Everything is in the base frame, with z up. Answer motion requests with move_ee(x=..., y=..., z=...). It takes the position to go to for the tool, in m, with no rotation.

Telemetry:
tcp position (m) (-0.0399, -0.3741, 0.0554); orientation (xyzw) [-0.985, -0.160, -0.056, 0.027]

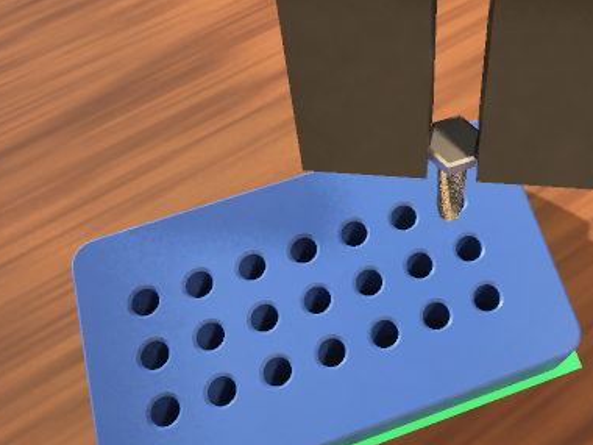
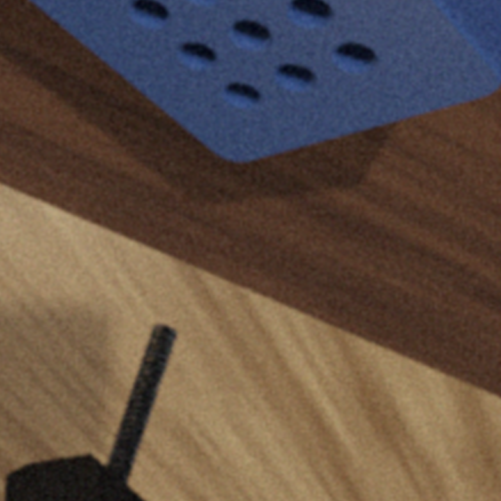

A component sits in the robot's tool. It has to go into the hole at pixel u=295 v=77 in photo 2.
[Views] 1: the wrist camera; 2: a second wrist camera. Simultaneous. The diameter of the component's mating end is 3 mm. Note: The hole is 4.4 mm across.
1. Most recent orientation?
[-0.985, -0.160, -0.056, 0.027]

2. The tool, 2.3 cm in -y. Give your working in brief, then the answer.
Now at (-0.0399, -0.3741, 0.0554)
Move by (0.0000, -0.0230, 0.0000)
x: -0.0399 + 0.0000 = -0.0399
y: -0.3741 - 0.0230 = -0.3971
z: 0.0554 + 0.0000 = 0.0554
So: move_ee(x=-0.0399, y=-0.3971, z=0.0554)
